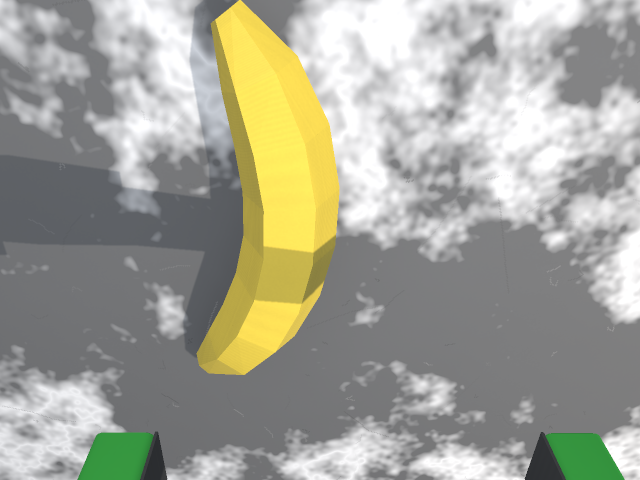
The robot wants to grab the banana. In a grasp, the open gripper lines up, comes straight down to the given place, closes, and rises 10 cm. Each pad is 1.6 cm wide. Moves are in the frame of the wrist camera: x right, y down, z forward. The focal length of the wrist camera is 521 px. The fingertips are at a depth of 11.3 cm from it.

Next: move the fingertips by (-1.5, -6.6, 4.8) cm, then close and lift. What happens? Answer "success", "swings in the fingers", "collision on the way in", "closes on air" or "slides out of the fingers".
success

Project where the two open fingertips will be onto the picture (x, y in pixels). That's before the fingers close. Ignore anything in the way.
(160, 176) and (419, 180)

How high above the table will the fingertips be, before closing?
0.8 cm

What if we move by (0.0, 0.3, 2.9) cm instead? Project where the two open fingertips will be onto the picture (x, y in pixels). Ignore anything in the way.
(195, 424) and (489, 425)

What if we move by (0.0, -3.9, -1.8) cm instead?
(132, 280) and (572, 284)

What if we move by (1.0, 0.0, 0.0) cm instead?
(207, 455) and (576, 455)
